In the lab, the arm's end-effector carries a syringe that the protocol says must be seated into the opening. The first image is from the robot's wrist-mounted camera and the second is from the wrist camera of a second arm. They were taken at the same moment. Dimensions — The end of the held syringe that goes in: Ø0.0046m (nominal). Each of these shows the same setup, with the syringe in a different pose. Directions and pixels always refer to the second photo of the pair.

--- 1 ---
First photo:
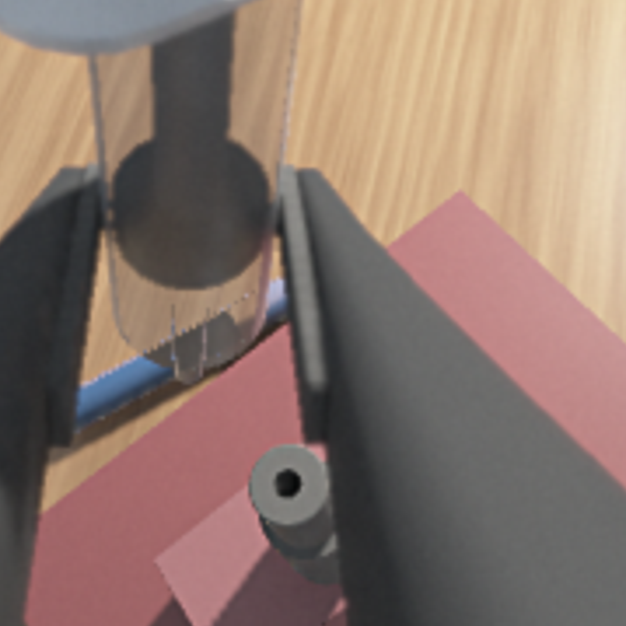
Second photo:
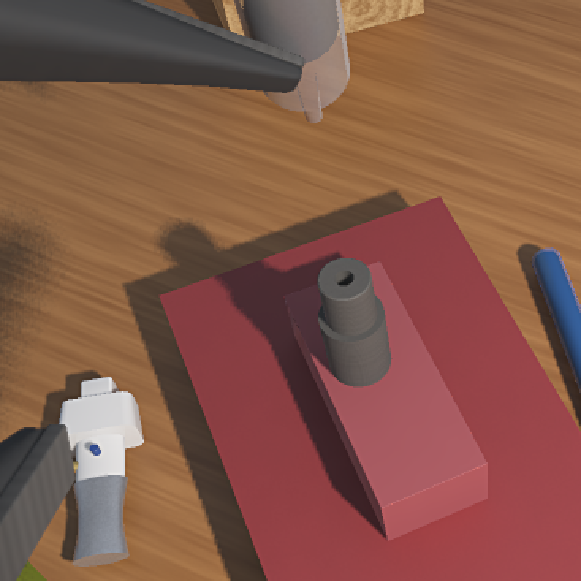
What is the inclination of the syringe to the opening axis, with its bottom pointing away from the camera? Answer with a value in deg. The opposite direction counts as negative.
18
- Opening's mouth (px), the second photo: (344, 278)
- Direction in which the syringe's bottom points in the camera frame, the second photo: [-0.05, 0.25, 0.97]
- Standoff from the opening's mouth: 55.7 mm

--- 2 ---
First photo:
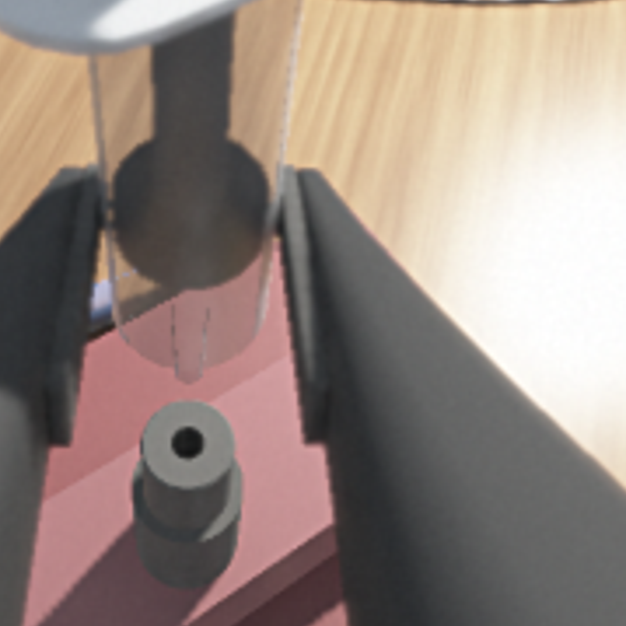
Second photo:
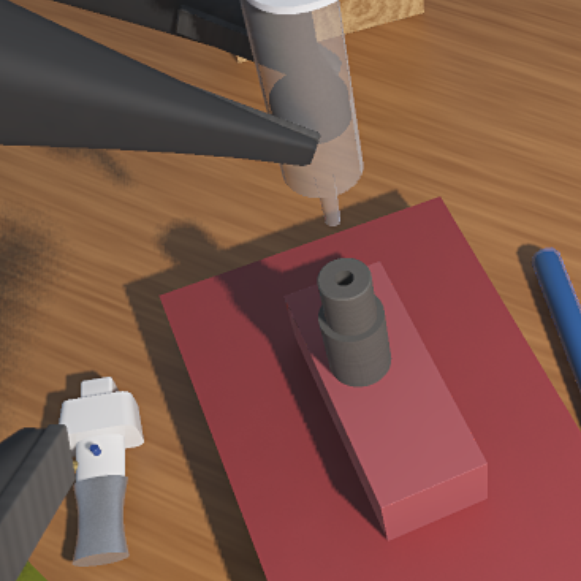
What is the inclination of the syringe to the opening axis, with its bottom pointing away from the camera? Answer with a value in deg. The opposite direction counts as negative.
0
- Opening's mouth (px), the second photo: (344, 278)
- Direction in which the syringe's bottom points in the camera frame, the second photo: [0.00, 0.53, 0.85]
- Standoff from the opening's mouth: 22.9 mm

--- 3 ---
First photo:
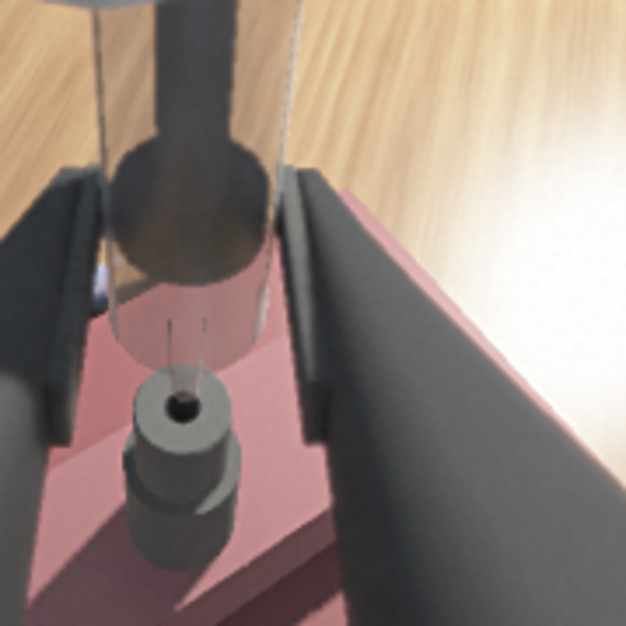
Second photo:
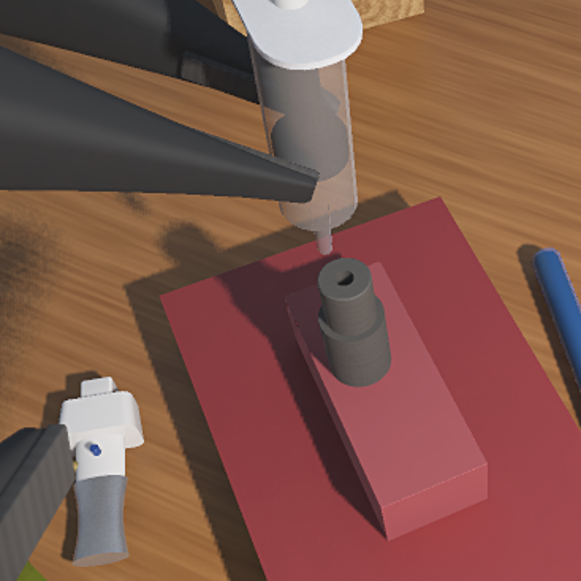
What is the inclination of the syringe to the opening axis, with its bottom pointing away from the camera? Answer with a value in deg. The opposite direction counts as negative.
2
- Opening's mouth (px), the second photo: (344, 278)
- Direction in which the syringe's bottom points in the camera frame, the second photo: [-0.05, 0.52, 0.86]
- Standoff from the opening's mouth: 11.9 mm

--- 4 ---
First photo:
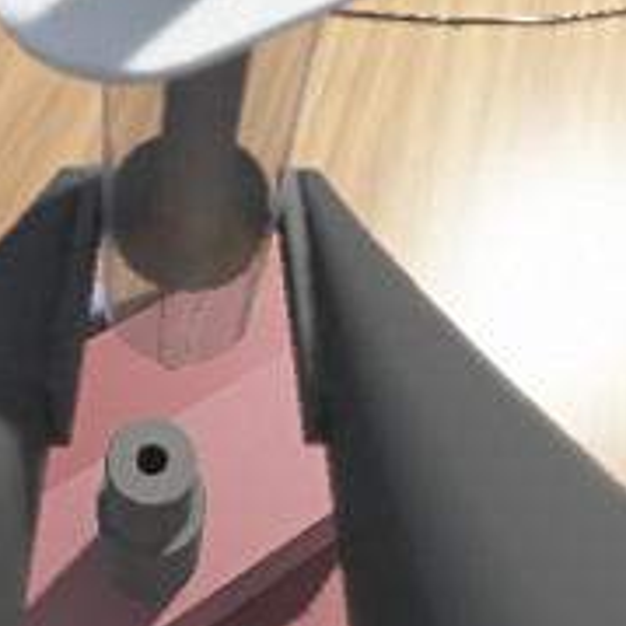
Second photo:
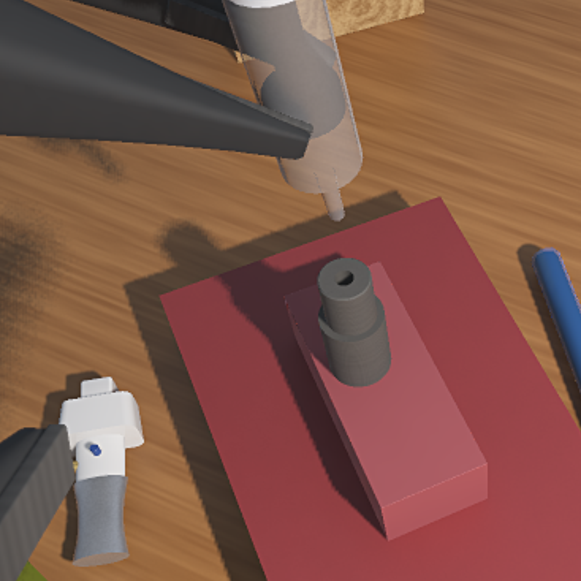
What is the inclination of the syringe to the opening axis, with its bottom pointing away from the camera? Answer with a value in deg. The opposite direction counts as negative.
0
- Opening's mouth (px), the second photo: (344, 278)
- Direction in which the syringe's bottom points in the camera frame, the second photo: [0.06, 0.51, 0.86]
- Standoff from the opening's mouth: 28.1 mm

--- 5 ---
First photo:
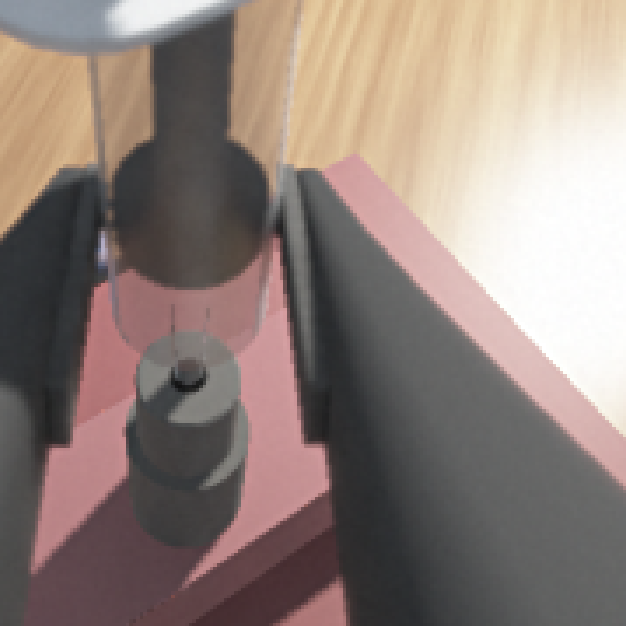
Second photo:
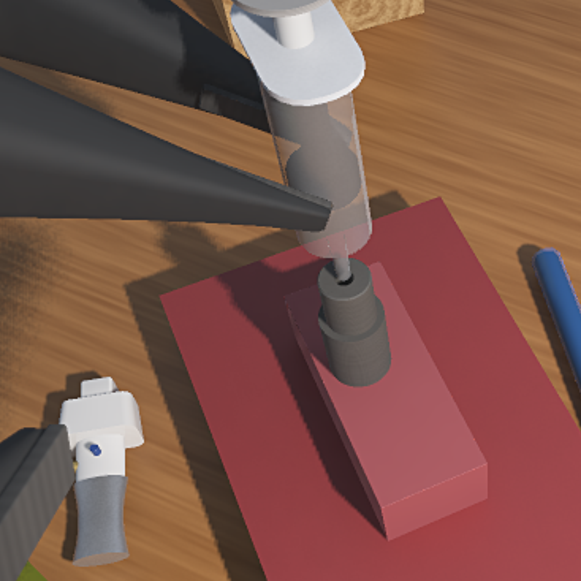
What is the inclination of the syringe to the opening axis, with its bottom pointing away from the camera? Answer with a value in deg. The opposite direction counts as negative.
0
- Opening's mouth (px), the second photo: (344, 278)
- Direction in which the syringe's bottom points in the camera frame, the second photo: [0.01, 0.53, 0.85]
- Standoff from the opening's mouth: 1.3 mm
